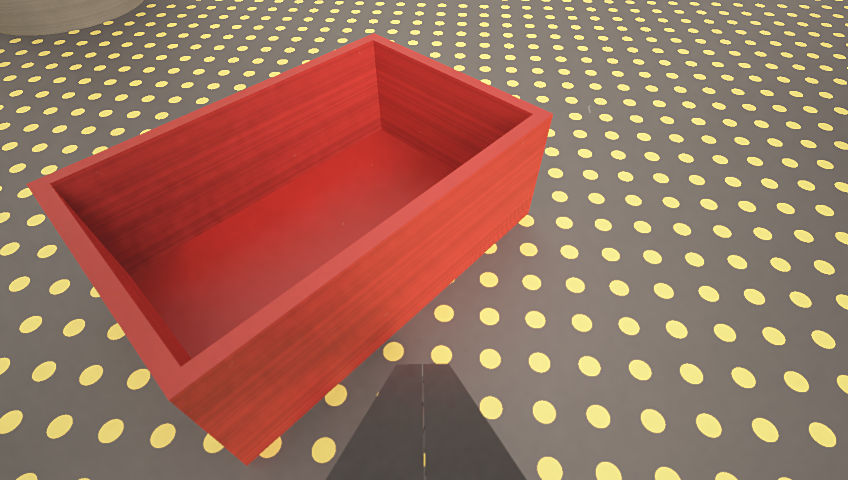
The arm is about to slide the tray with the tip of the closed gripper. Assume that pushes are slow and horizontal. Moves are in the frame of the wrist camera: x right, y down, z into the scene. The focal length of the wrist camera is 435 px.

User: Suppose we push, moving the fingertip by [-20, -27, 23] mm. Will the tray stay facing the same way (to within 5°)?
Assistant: Yes
